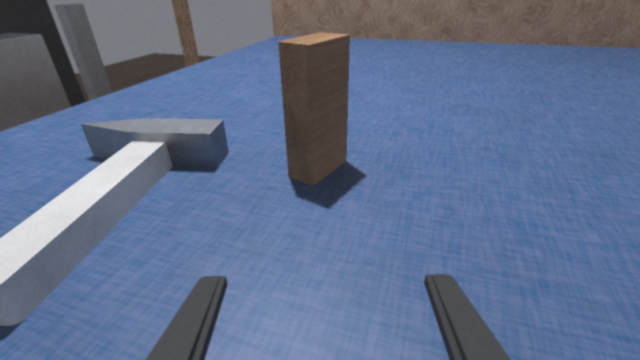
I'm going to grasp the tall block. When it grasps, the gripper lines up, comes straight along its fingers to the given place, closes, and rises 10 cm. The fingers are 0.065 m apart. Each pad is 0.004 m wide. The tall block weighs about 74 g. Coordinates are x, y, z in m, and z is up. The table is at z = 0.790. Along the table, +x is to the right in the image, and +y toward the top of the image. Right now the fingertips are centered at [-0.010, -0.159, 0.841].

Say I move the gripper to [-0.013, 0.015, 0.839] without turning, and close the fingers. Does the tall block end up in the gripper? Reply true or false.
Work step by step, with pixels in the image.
Open fingertips: [276, 110] and [360, 109]
Their height above the table: 0.049 m
Way in: clear.
The fingers overlap it by 0.033 m from their tips.
Width at the pads: 0.041 m
Once gripped, the pads press on it head-on.
Weight: about 74 g
Center of mass: [317, 109]
The pads can hold that.
Answer: true

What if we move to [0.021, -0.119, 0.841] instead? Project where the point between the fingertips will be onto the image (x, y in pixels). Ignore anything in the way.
[394, 207]
